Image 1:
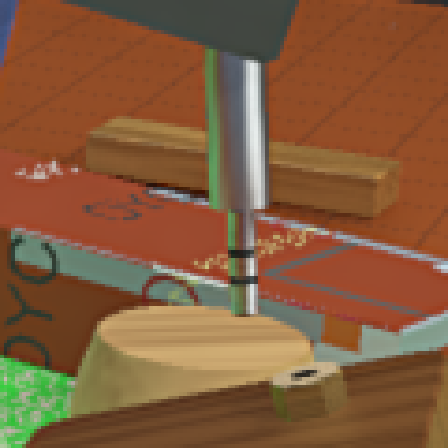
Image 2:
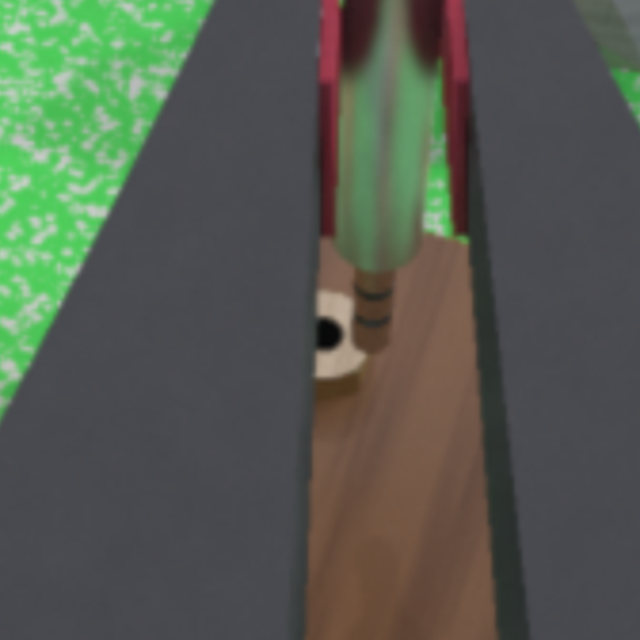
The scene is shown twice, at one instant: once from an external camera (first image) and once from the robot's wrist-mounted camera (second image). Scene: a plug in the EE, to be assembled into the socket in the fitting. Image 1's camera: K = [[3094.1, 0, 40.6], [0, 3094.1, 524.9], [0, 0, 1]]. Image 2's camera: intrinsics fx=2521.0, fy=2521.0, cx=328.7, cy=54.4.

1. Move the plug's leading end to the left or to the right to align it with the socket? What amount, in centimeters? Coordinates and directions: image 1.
Right, 0.56 cm
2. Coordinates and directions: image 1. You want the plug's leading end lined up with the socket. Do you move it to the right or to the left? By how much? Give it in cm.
Right, 0.56 cm
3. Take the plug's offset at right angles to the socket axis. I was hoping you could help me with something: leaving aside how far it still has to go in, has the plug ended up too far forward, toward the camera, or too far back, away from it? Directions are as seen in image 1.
forward
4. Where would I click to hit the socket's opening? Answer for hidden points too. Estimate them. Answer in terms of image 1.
[304, 374]
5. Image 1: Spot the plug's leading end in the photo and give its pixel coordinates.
[244, 315]
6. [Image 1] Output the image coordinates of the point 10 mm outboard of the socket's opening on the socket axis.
[287, 300]
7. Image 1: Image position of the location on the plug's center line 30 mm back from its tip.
[235, 77]
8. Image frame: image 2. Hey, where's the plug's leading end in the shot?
[370, 342]
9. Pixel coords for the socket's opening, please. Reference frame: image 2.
[324, 334]
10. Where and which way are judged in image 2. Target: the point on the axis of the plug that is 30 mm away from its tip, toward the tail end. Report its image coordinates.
[386, 102]
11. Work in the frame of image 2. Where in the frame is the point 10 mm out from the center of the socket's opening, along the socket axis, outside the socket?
[326, 281]
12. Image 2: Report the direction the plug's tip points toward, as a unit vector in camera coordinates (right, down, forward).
[-0.03, 0.70, 0.71]
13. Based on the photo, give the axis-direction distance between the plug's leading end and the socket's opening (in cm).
1.05 cm
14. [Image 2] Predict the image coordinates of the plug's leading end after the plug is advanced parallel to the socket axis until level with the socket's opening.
[365, 396]
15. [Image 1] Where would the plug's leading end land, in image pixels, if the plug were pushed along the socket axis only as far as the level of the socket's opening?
[263, 393]
